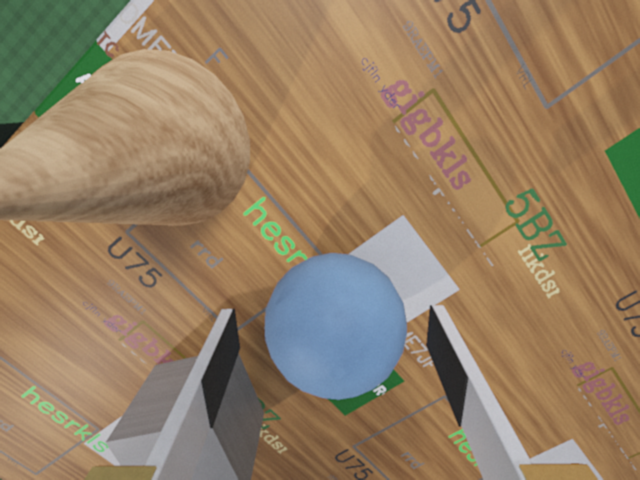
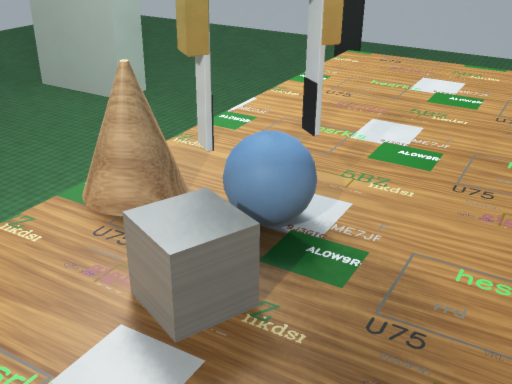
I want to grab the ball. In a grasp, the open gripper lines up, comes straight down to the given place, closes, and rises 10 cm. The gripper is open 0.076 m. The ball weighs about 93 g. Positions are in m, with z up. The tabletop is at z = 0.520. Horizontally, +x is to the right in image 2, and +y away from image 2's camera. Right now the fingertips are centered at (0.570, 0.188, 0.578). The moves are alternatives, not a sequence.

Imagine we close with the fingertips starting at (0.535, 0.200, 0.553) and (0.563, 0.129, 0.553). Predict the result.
It slips out as the fingers close.

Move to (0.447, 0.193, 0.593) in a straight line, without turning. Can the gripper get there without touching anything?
No
